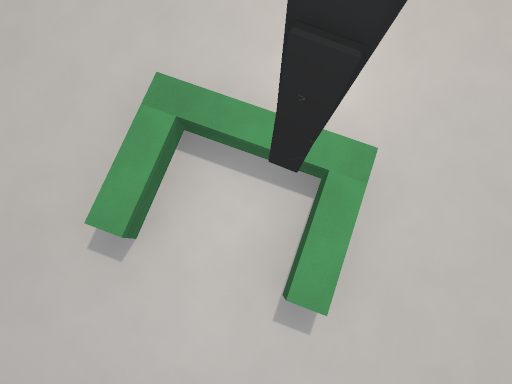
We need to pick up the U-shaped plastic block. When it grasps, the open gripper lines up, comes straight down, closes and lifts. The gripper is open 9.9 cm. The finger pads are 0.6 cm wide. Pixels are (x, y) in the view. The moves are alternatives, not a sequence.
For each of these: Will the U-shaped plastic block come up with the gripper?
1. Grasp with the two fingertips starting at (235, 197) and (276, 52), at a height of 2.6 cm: No.
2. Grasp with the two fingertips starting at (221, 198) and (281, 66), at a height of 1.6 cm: Yes.
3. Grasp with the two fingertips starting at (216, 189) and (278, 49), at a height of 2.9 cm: No.
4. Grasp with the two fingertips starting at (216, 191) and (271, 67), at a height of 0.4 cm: Yes.
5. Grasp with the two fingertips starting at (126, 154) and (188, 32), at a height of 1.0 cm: No.
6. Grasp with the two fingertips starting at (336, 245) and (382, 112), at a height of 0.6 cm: No.
